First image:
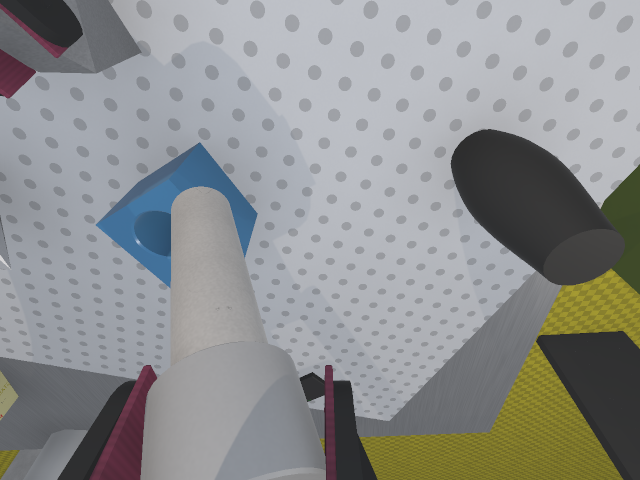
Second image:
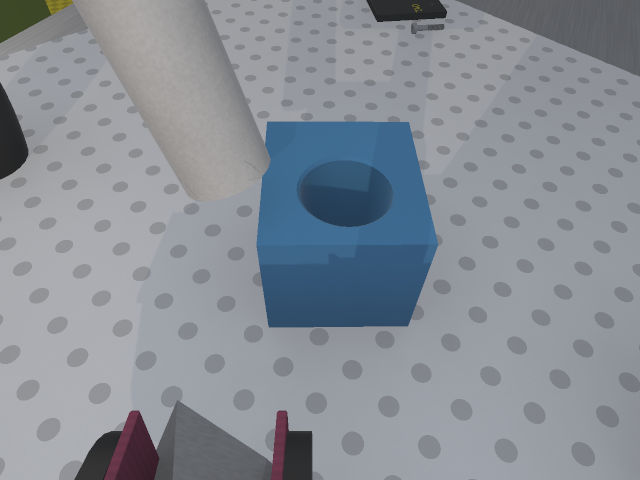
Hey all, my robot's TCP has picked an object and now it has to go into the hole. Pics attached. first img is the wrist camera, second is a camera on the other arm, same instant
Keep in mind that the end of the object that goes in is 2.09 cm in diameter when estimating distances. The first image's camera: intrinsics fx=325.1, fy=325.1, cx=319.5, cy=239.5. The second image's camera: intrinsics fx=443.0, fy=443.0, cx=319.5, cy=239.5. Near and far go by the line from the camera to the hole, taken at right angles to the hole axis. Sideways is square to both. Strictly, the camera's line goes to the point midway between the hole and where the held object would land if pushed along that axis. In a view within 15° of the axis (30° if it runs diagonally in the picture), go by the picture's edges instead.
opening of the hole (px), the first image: [162, 236]
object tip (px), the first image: [201, 212]
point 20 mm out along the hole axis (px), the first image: [142, 267]
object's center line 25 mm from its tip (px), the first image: [207, 252]
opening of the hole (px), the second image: [346, 189]
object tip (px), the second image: [227, 173]
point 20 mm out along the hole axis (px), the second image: [352, 123]
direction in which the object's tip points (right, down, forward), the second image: [0.28, 0.72, 0.63]
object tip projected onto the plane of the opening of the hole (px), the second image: [232, 199]
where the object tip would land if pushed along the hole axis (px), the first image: [208, 200]
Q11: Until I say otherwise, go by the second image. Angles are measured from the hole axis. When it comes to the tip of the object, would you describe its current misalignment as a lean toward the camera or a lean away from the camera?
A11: Toward
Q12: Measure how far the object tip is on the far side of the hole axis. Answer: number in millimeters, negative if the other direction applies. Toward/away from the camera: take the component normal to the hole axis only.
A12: -2
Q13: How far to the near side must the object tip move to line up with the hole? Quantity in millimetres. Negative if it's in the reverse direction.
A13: -2
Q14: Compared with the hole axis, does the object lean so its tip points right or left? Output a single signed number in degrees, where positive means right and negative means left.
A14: +16.5
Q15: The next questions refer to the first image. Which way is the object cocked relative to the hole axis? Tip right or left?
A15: left
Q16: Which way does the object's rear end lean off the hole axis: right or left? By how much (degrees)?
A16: 16.0° right
